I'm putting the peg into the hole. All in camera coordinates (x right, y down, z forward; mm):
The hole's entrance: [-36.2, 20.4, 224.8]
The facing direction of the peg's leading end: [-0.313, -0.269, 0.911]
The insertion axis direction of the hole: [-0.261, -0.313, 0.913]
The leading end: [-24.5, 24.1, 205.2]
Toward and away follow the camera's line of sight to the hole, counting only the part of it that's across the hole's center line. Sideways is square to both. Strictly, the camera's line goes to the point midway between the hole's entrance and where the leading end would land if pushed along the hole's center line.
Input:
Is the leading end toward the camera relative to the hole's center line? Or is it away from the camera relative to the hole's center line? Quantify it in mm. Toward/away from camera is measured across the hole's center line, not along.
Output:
1.4 mm toward
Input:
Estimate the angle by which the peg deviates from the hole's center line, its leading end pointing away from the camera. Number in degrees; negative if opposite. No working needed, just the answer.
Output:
2
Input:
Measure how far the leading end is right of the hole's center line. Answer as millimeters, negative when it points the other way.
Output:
6.5
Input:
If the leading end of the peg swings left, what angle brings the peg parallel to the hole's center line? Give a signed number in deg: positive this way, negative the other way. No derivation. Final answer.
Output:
-4
